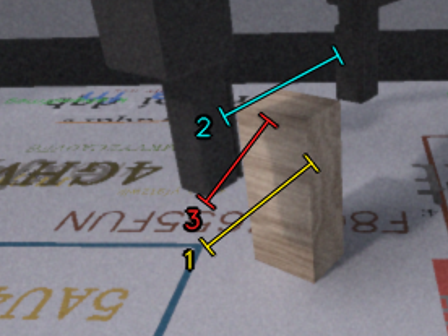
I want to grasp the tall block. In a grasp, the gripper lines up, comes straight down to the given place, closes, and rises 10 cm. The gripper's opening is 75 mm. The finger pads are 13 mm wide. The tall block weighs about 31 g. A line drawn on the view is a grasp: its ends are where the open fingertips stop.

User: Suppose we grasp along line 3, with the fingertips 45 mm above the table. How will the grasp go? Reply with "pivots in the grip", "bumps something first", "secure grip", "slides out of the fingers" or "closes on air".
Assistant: slides out of the fingers
